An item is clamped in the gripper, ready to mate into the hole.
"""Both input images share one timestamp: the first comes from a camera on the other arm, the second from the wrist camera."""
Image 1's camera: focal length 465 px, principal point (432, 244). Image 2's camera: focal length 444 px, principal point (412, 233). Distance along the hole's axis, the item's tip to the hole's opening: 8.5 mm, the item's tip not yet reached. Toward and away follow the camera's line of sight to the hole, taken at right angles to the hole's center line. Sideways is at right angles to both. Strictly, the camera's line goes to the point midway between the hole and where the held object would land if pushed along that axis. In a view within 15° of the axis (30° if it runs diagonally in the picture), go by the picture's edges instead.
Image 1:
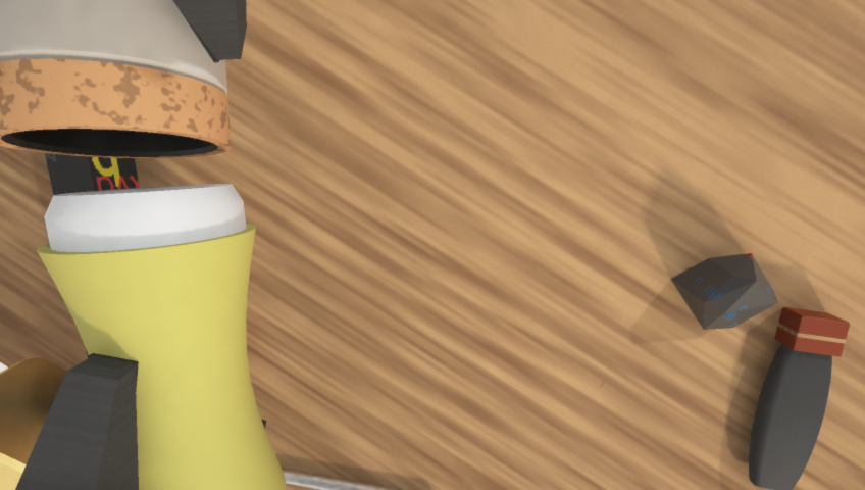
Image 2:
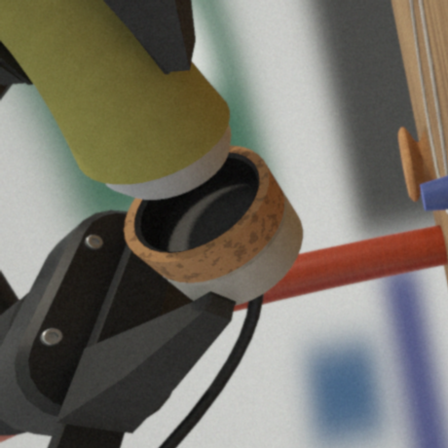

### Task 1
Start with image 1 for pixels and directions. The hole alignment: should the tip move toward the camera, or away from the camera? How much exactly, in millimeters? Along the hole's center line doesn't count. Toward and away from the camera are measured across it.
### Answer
away, 5.9 mm
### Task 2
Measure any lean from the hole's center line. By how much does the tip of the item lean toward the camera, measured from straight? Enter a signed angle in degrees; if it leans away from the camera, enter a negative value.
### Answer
6°
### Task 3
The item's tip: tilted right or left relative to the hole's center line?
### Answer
left
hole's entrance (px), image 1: (121, 145)
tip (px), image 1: (150, 189)
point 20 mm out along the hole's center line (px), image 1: (129, 252)
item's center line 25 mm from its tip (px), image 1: (170, 320)
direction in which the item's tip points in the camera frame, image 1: [-0.05, -0.98, -0.18]
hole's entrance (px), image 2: (197, 198)
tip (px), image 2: (173, 157)
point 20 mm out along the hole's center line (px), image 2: (144, 138)
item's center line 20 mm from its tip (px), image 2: (126, 87)
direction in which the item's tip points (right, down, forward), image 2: [0.07, 0.60, 0.80]
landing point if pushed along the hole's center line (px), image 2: (193, 181)
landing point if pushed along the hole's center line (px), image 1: (146, 141)
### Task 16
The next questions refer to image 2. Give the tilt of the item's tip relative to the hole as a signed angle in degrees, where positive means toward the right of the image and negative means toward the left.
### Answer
-5°
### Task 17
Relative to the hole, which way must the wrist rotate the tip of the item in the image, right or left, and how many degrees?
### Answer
Right, 5 degrees
